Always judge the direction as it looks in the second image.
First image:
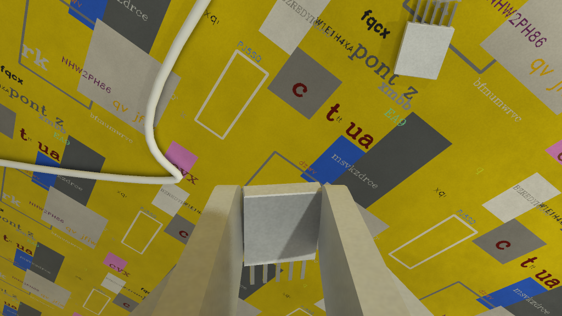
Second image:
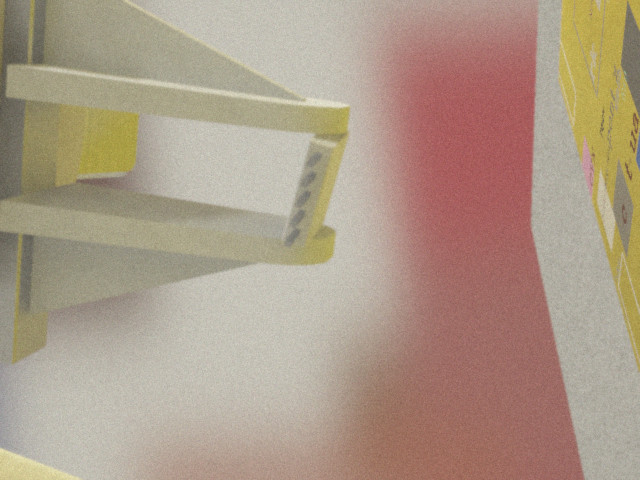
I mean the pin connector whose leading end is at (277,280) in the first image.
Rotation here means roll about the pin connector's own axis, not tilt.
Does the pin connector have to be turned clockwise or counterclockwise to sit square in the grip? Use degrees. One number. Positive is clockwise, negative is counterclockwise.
-10
